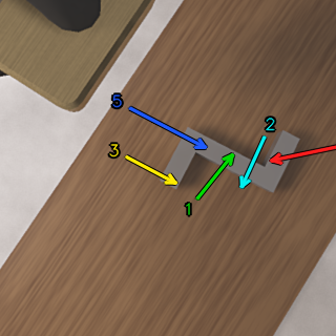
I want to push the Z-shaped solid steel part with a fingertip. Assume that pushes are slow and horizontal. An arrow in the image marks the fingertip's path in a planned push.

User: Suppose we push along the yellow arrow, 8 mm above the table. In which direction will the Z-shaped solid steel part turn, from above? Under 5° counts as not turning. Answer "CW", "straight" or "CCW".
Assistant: CCW
